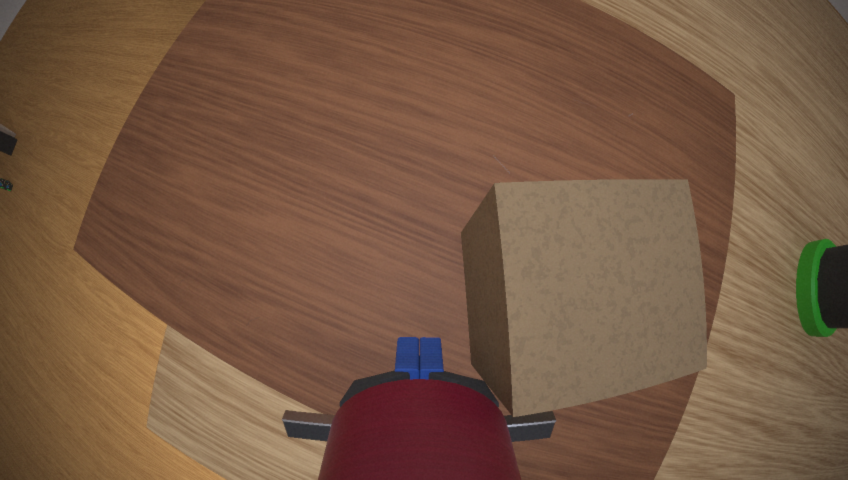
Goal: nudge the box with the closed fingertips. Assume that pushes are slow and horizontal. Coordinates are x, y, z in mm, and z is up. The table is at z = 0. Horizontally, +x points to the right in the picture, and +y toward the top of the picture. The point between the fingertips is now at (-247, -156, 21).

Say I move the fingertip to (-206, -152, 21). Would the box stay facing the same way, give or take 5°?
No.
